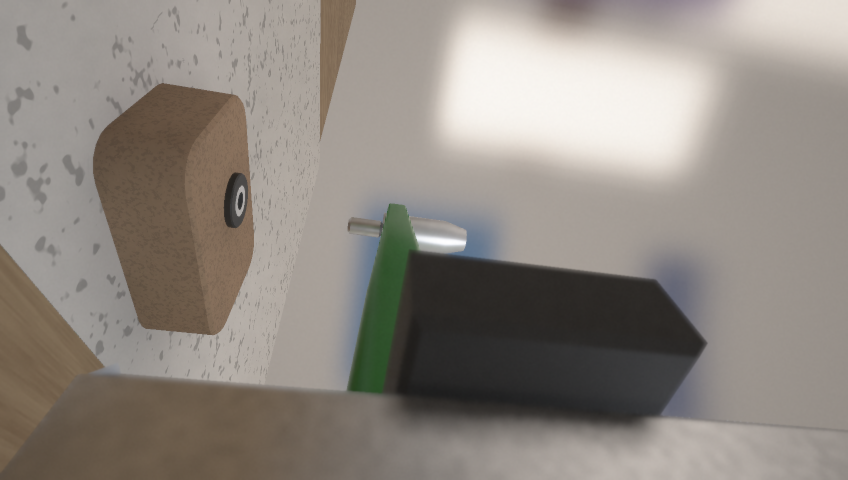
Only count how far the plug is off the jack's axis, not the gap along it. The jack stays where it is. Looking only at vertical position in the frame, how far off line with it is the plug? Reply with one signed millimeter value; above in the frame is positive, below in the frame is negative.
-3.1 mm
